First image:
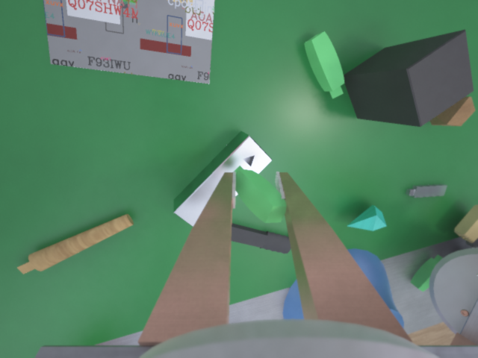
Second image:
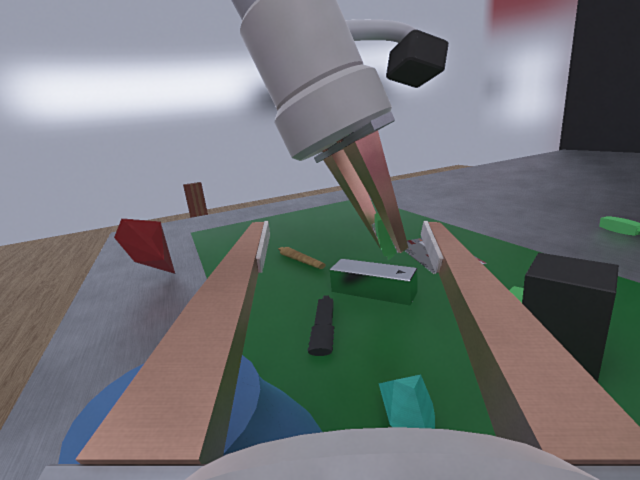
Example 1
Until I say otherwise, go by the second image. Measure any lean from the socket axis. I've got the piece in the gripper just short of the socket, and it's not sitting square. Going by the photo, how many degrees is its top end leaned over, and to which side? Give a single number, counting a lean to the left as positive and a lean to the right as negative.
6°
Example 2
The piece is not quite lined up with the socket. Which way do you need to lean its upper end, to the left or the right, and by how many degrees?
To the right, 6°
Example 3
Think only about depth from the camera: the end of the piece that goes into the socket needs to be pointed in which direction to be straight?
Toward the camera
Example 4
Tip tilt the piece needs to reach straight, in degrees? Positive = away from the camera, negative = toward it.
-19°
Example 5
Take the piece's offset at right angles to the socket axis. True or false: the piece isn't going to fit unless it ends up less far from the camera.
True
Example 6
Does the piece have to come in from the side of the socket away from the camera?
Yes
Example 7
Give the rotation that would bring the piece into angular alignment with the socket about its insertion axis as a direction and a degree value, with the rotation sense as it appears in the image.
clockwise 30 deg
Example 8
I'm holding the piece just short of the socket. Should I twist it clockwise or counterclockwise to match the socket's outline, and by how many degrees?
Clockwise, 30 degrees.
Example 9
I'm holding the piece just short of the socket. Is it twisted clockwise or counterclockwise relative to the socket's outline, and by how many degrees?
Counterclockwise, 30 degrees.
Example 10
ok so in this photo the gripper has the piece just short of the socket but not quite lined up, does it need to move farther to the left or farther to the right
farther to the right
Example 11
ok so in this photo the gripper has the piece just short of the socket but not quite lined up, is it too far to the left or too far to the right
too far to the left
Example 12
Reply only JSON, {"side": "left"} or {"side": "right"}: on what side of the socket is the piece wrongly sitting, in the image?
{"side": "left"}
